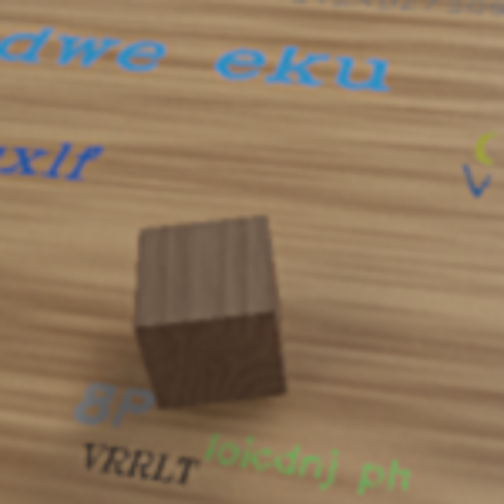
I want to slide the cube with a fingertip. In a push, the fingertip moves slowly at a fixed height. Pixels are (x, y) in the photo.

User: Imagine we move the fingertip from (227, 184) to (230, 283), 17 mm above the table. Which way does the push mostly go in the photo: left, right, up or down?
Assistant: down

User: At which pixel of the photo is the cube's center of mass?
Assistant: (213, 311)

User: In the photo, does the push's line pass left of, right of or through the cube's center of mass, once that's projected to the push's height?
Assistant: Right of it

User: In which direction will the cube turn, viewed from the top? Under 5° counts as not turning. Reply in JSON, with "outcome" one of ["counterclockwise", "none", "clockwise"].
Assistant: {"outcome": "clockwise"}
